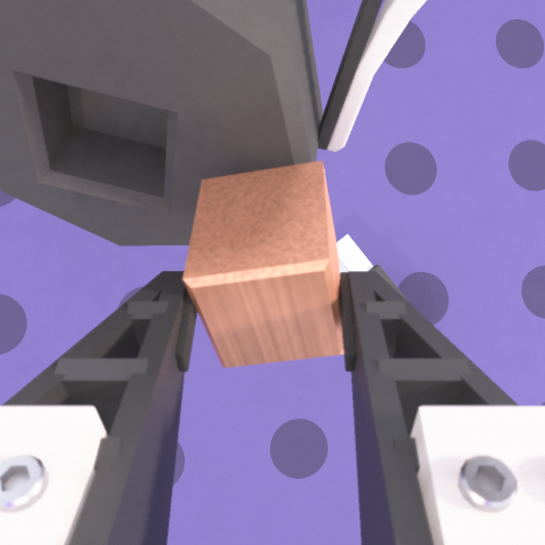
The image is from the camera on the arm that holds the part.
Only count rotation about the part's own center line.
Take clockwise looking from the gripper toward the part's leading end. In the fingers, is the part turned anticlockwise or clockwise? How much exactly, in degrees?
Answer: anticlockwise, 11°

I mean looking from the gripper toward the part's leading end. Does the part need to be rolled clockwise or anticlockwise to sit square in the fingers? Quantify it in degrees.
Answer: clockwise, 11°

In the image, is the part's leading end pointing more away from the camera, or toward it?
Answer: away
